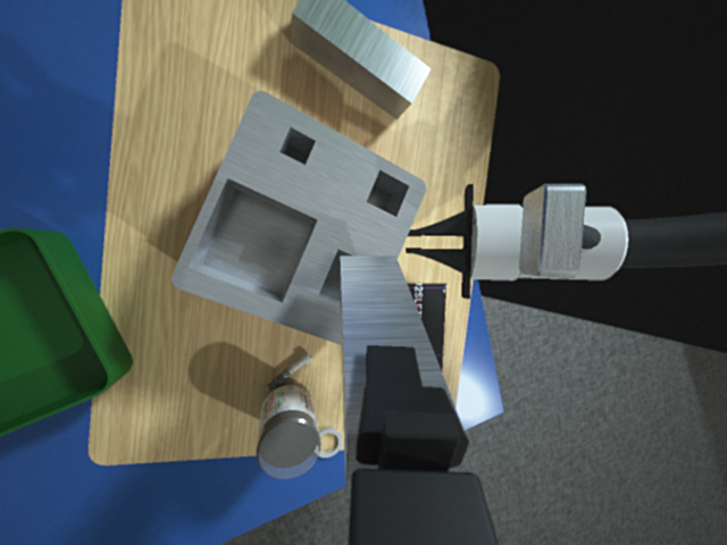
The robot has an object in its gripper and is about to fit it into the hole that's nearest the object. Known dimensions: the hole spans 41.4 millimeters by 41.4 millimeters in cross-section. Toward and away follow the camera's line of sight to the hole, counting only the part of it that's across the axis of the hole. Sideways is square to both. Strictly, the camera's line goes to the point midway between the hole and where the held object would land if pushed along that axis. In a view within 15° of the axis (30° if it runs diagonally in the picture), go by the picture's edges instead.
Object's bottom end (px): [367, 280]
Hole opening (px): [351, 282]
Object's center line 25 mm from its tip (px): [370, 299]
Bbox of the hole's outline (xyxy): [317, 248, 382, 314]
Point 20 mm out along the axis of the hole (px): [357, 285]
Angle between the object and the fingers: 6 degrees

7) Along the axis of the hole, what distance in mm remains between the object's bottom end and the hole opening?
Unclear when looking along the axis: probably 10 to 35 mm. A side view would settle it.
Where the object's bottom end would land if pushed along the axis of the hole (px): [359, 277]
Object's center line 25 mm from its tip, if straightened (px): [377, 283]

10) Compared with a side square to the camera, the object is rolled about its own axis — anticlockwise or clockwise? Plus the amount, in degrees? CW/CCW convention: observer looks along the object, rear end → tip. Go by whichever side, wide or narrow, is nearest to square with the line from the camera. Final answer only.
11 degrees clockwise

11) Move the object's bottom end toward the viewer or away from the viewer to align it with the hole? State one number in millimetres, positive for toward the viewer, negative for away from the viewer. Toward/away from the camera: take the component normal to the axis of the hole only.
5

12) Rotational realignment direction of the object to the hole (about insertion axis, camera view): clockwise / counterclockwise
clockwise

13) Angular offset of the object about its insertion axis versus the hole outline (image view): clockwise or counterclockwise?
counterclockwise

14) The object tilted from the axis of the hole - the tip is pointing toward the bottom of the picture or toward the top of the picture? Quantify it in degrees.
27 degrees up

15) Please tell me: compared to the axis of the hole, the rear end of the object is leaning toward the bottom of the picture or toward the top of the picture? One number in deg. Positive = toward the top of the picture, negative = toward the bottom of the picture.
-27
